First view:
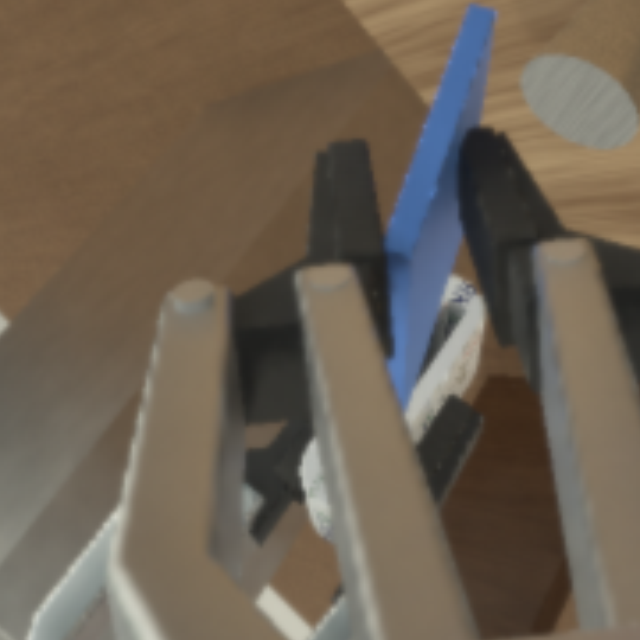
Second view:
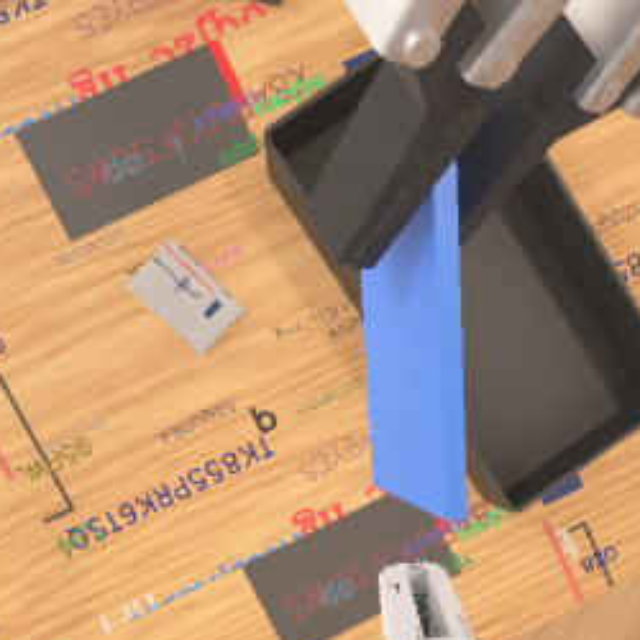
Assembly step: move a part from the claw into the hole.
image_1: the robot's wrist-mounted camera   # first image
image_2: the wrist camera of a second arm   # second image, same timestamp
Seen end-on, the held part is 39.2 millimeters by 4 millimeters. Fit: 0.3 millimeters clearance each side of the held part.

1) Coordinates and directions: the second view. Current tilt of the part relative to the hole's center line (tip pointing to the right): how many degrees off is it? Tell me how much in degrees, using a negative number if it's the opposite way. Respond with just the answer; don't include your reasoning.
-1
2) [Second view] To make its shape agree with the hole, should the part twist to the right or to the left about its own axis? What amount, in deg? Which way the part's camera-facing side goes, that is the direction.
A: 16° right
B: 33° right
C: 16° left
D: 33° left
C
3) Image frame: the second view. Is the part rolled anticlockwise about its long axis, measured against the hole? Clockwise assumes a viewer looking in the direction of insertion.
yes
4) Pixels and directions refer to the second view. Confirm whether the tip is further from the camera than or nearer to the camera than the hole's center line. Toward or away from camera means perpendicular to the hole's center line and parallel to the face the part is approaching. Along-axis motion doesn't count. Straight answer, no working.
further
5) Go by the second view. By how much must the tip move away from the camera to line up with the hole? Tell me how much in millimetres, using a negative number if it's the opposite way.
-8
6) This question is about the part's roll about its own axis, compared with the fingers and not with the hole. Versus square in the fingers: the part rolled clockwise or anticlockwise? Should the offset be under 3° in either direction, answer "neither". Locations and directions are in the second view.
clockwise
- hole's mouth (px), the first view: [400, 387]
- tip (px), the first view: [424, 318]
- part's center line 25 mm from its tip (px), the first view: [429, 261]
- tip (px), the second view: [415, 500]
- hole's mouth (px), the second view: [425, 598]
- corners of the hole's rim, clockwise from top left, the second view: [405, 569], [426, 567], [452, 636], [424, 639]
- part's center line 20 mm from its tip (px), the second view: [410, 395]
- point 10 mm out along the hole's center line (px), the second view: [422, 547]
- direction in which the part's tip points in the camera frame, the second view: [0.05, 0.97, 0.22]
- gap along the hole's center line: 17 mm
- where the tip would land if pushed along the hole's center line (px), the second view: [420, 585]
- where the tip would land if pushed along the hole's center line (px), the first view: [422, 352]
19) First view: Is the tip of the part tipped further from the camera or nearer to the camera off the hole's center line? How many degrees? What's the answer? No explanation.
0°
